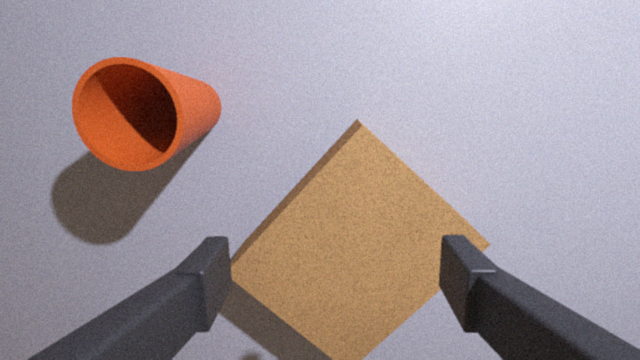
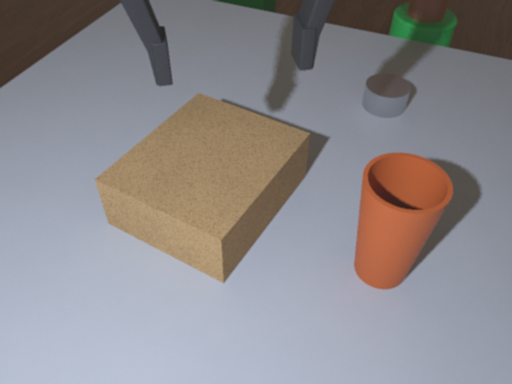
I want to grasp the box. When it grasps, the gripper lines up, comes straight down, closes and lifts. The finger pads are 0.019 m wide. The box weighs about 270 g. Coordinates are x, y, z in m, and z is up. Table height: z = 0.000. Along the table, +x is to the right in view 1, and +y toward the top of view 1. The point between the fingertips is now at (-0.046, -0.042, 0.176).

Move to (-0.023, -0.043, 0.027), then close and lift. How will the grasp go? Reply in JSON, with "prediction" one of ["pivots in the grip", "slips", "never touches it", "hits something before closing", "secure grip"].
{"prediction": "hits something before closing"}
